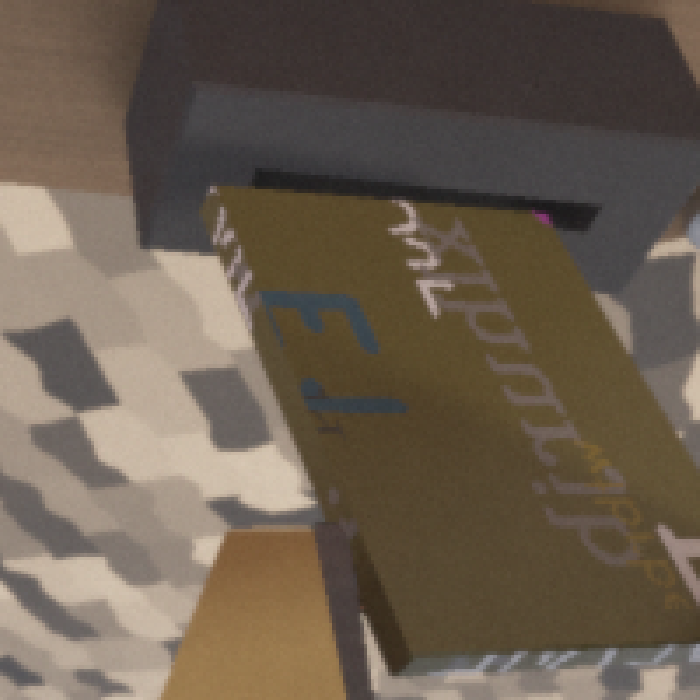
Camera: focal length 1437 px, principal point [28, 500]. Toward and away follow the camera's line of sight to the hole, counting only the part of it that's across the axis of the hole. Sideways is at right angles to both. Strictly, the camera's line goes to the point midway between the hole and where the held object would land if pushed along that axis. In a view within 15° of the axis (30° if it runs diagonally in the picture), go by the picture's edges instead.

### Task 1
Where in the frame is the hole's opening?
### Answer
[426, 201]

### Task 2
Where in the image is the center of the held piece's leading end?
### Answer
[378, 210]

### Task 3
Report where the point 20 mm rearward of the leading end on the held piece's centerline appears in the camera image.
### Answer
[508, 465]

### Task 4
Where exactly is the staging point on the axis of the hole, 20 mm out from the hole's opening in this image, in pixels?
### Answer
[496, 433]

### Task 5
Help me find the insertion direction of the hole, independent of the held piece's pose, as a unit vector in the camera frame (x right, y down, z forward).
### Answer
[-0.04, -0.80, 0.59]

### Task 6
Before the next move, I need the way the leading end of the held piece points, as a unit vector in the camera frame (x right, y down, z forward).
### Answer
[-0.22, -0.80, 0.56]

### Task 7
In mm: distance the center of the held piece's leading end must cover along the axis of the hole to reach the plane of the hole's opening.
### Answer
5.7 mm

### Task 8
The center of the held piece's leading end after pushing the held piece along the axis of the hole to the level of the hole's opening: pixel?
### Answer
[361, 149]

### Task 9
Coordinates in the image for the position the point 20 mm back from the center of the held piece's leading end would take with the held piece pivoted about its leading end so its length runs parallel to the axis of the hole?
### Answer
[447, 466]

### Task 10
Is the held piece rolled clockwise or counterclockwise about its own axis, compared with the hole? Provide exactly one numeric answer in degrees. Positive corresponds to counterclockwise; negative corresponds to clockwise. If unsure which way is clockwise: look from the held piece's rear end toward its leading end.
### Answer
-7

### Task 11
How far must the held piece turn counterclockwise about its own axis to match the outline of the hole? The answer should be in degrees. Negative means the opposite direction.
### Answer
7

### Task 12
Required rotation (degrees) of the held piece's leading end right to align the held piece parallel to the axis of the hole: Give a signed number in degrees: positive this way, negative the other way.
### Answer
9

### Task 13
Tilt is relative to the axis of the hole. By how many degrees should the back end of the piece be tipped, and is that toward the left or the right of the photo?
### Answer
9°, toward the left.

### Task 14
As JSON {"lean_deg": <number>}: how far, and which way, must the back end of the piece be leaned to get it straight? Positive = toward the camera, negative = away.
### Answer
{"lean_deg": 6}

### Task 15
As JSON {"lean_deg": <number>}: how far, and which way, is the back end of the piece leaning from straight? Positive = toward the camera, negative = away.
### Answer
{"lean_deg": -6}

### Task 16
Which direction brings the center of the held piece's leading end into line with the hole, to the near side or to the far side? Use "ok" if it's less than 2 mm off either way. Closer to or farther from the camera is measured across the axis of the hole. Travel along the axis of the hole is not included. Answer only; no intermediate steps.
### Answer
Far side

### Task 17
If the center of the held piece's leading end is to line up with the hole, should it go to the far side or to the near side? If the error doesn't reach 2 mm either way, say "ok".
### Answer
Far side

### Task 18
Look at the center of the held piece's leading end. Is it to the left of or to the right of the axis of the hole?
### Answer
Left

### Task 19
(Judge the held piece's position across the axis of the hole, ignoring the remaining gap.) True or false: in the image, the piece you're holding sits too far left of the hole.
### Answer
True
